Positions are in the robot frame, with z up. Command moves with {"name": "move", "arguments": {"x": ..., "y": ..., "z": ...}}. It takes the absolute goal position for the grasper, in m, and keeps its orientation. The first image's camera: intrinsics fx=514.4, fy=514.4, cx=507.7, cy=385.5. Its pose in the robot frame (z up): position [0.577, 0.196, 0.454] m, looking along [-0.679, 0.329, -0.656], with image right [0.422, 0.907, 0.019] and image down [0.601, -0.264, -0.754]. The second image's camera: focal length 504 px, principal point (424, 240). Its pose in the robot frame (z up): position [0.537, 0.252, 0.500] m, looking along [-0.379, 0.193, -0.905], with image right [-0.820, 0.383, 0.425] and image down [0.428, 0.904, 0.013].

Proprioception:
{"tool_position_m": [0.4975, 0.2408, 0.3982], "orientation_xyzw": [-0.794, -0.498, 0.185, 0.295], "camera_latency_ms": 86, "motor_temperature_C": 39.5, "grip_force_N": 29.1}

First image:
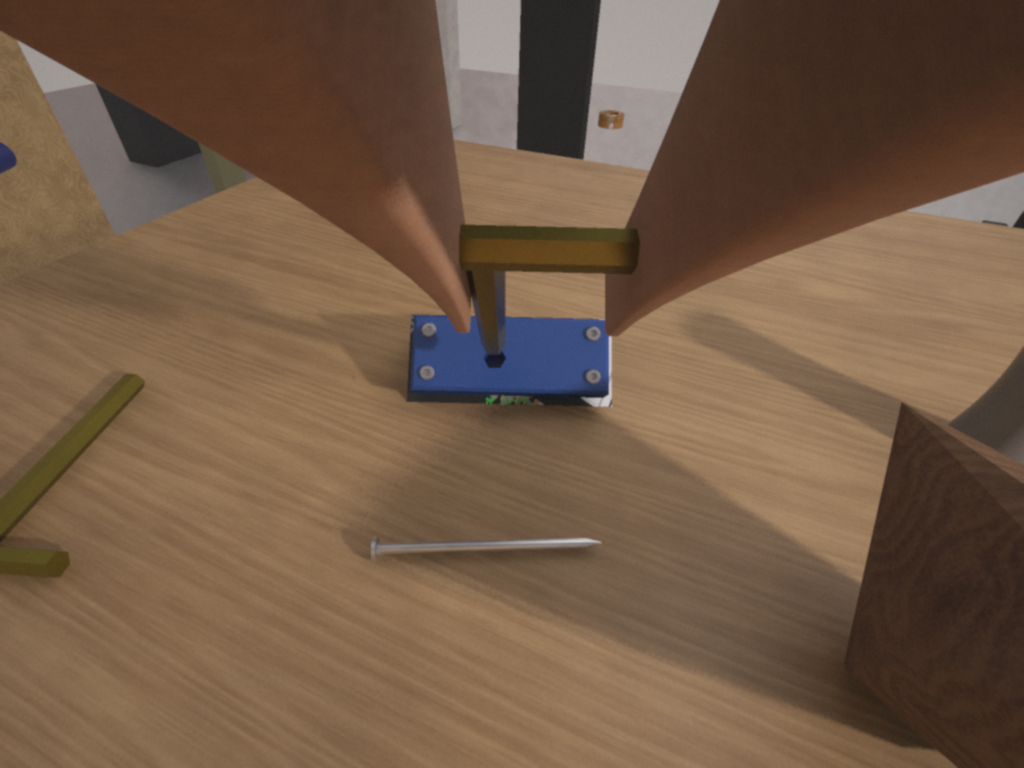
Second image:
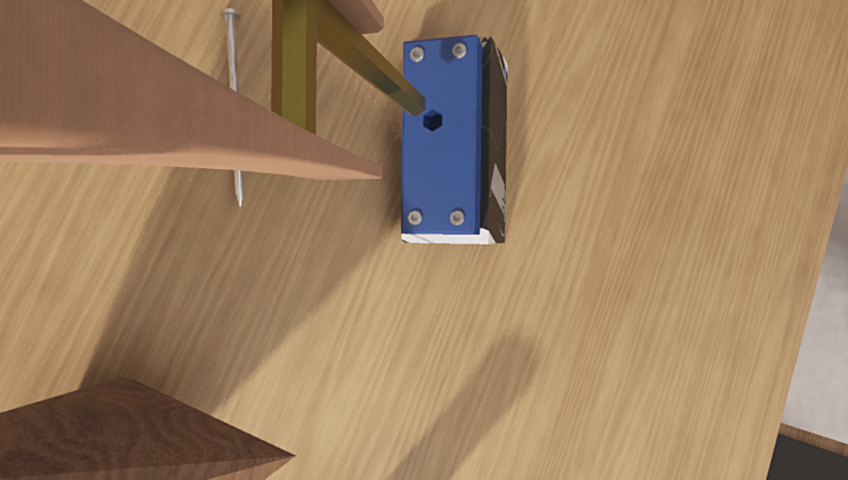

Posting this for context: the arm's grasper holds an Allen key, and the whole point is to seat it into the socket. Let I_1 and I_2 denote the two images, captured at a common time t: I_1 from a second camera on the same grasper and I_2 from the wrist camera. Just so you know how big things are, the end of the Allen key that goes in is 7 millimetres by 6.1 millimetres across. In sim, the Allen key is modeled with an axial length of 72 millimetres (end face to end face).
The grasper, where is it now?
[0.4975, 0.2408, 0.3982]
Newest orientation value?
[-0.794, -0.498, 0.185, 0.295]
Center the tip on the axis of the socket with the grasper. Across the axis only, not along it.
{"name": "move", "arguments": {"x": 0.4976, "y": 0.2407, "z": 0.3981}}
